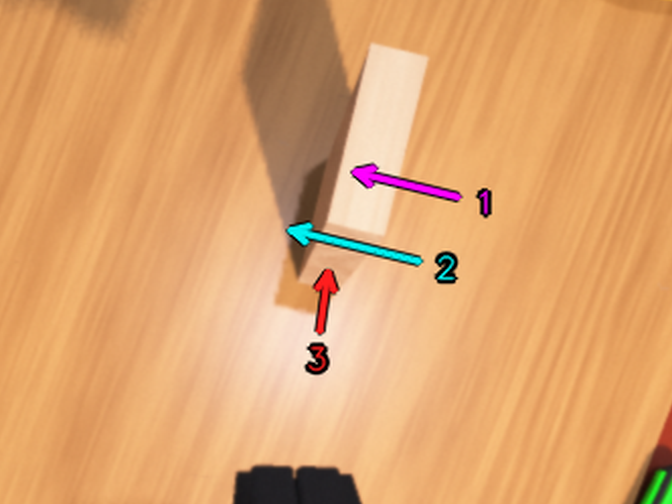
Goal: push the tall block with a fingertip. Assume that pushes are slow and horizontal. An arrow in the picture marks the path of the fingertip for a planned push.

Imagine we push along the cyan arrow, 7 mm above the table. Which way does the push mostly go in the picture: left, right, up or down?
left

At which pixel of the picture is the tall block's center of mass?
[351, 189]

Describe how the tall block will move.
It slides, and turns clockwise by about 65° (seen from above).
